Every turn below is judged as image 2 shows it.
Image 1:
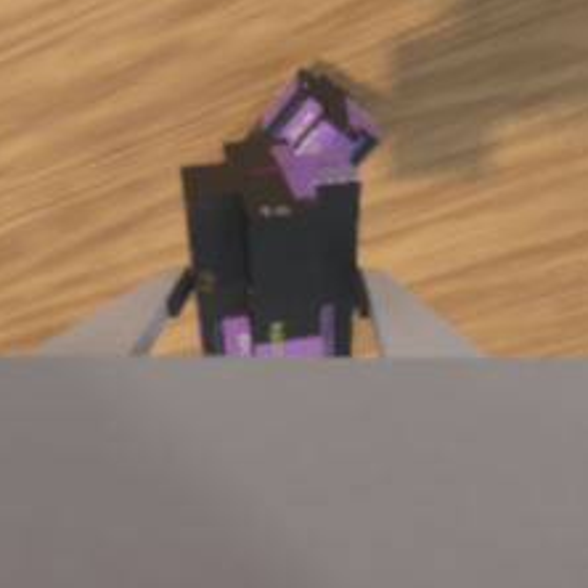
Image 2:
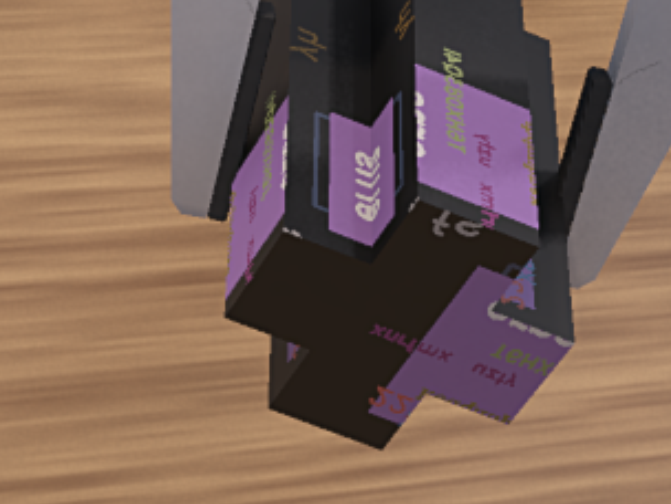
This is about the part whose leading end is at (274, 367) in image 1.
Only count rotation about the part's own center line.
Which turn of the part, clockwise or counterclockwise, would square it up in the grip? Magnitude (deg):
Counterclockwise, 13°

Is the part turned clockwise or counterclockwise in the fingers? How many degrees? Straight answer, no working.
Clockwise, 13°
